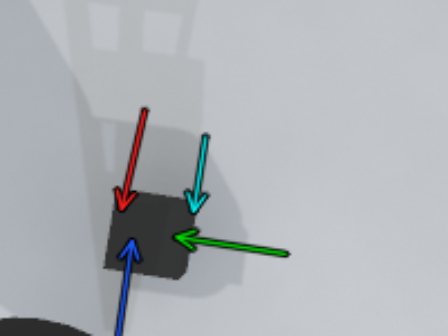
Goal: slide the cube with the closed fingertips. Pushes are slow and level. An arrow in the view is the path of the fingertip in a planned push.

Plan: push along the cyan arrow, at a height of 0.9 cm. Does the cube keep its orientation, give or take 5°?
No.

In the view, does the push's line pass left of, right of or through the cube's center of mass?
Right of it

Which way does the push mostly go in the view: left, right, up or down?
down
